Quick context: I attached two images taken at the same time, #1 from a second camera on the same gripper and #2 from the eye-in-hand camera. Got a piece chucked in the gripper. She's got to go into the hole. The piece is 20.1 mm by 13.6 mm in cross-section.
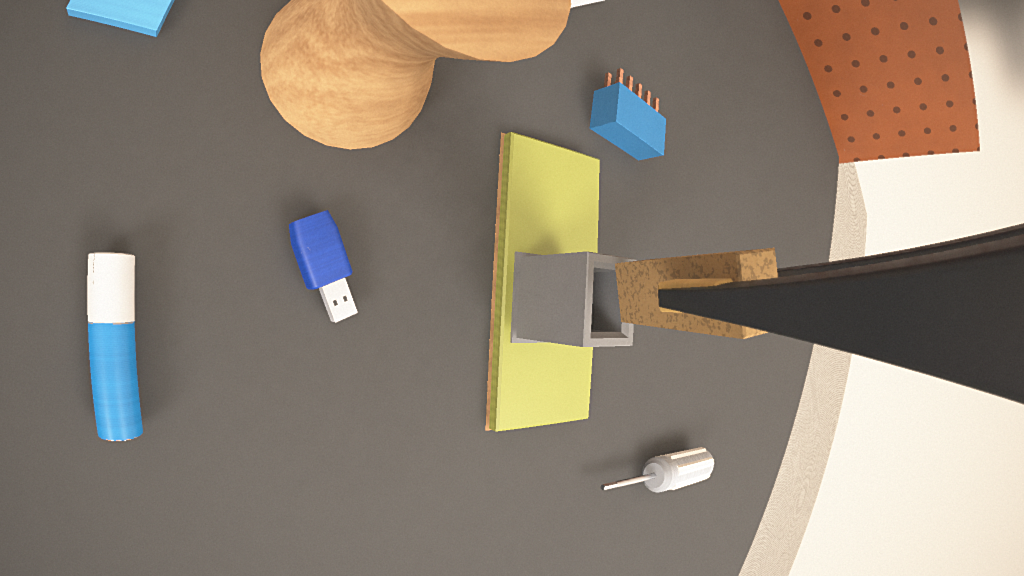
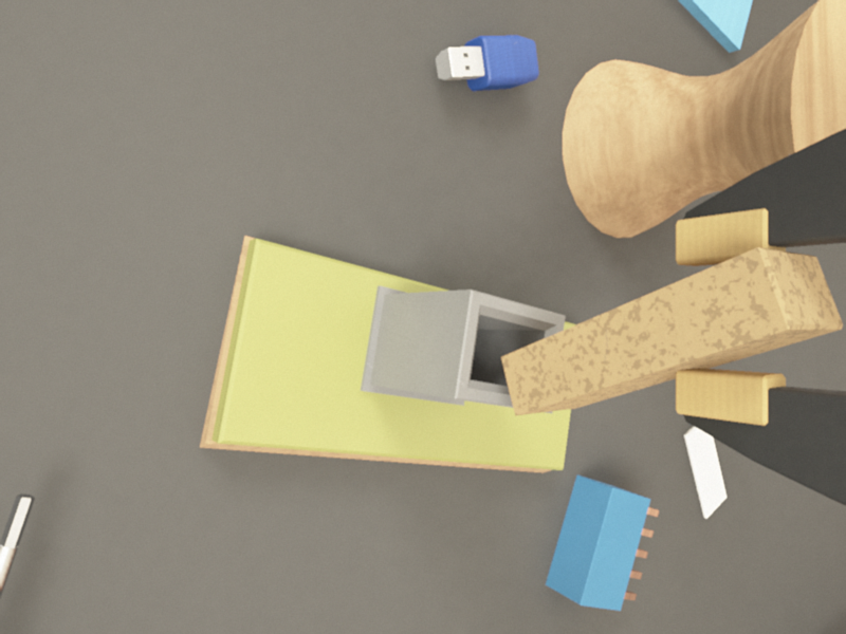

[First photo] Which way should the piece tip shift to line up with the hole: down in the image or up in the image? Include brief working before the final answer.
Tip at [634, 290], hole at [612, 300]
Gap along the axis ≈ 4.6 mm
Pushed straight in, it lands at [624, 290]
Its miss has a component of 10.8 px up in the image
Scale that way ≈ 2.87 px/mm
Offset = 10.8 / 2.87 = 3.8 mm
Answer: Down
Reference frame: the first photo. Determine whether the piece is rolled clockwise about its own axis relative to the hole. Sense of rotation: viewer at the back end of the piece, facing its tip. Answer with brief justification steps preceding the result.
Across its tip, its midline runs from [631, 263] to [636, 317]
Matched to the hole, that would run from [635, 263] to [632, 317]
So it's rolled about 11° counterclockwise
Answer: No
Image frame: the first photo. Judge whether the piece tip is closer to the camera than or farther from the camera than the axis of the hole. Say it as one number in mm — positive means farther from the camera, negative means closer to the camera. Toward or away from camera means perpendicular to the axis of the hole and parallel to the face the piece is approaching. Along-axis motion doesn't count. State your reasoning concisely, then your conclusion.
The first photo: tip at [634, 290], hole at [612, 300]
The second photo: tip at [536, 384], hole at [514, 354]
Let g be the gap along the axis, d the offset away from the first photo's camera, and s the offset downward in the first photo
s ≈ -3.8 mm
In the first photo it looks 7.6 mm out along the axis: 0.73 g + 0.68 d + 0.01 s = 7.6
In the second photo it looks 6.6 mm across the axis (down is positive): 1.0 d - 0.06 s = 6.6
Solving: g = 4.5 mm, d = 6.4 mm
Answer: 6.4
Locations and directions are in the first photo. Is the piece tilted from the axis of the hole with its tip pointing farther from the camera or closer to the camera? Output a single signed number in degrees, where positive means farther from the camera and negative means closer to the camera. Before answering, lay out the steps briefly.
If it were straight, the piece would be seen about 50° from end-on
It's seen about 30° from end-on
Its back end leans 50 - 30 = 20° closer to the camera, so its tip points farther from the camera
Answer: 20
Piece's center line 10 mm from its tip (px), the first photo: [649, 290]
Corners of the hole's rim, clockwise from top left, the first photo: [597, 267], [628, 271], [625, 332], [594, 332]
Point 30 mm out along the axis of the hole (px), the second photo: [618, 361]
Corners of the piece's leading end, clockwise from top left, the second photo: [502, 360], [557, 357], [569, 406], [514, 413]
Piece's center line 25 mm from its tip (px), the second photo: [622, 353]
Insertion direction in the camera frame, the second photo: [-0.57, 0.00, 0.82]
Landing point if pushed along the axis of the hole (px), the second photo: [523, 382]
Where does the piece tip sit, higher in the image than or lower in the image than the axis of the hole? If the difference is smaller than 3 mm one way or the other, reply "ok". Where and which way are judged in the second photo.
Lower
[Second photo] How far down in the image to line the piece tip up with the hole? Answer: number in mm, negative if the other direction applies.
-6.5
